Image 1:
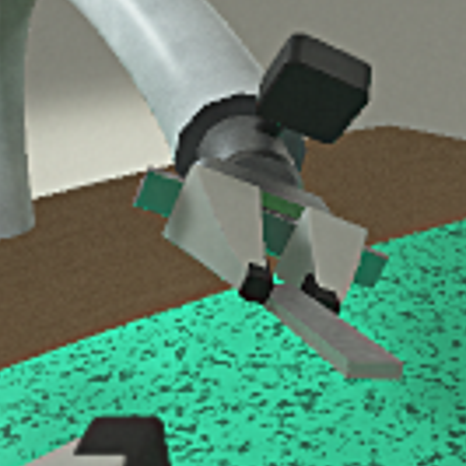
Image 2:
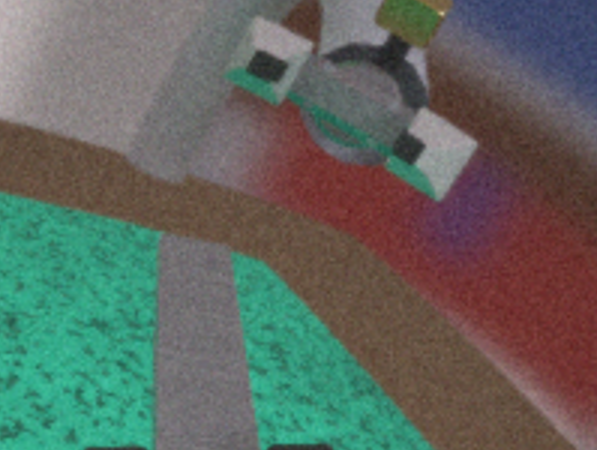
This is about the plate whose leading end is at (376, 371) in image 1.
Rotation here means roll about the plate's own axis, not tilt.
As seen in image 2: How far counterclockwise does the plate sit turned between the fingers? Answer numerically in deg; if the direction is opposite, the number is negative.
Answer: -14
